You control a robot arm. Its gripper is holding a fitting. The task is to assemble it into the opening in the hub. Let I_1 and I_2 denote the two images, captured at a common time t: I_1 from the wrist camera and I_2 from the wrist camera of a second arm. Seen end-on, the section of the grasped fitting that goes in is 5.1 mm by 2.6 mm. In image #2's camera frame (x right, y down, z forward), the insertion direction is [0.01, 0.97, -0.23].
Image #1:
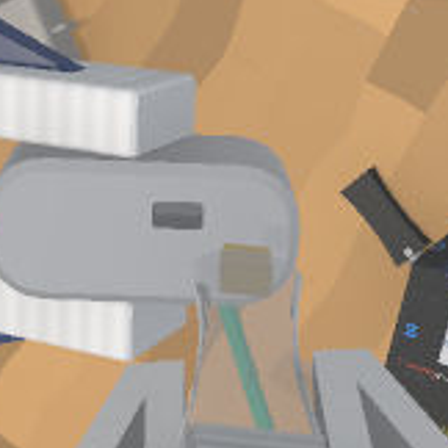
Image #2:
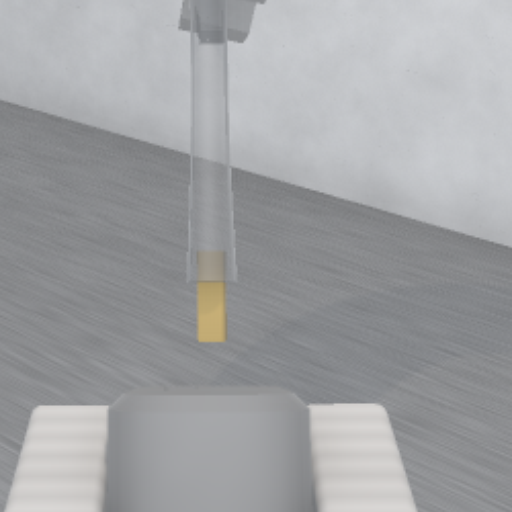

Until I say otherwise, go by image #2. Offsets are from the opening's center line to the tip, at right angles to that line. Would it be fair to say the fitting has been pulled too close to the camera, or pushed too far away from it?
pushed
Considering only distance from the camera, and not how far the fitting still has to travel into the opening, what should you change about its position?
Move it closer to the camera
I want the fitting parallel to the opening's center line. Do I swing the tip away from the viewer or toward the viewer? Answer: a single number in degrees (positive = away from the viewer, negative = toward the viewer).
-2
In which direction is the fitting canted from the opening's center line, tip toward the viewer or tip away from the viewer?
away
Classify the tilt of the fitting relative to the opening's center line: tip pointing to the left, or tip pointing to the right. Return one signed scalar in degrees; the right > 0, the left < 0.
0
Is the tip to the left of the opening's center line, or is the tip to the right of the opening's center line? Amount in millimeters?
3.1 mm right
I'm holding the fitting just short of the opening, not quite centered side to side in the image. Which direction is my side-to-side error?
Rightward.
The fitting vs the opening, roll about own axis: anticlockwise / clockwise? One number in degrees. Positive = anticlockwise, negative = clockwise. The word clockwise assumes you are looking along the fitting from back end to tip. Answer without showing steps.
-4
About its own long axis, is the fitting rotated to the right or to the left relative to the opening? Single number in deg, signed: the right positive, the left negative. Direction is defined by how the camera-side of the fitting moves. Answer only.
-4
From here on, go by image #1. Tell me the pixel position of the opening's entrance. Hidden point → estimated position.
(177, 215)
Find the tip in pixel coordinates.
(245, 256)
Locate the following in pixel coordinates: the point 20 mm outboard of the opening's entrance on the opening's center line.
(176, 273)
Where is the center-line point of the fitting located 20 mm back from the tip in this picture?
(248, 322)
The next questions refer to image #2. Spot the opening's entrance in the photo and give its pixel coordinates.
(180, 388)
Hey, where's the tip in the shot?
(212, 341)
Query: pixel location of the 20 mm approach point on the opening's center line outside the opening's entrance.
(179, 172)
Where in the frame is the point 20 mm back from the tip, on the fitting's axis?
(210, 140)
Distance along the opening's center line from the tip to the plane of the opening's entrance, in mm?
4.3 mm
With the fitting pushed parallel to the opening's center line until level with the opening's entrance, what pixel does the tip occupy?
(213, 386)
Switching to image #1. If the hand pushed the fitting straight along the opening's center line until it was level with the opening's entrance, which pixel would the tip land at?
(243, 244)
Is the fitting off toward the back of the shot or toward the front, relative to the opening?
Toward the back
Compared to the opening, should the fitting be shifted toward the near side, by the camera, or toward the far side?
Toward the near side, 3.8 mm.
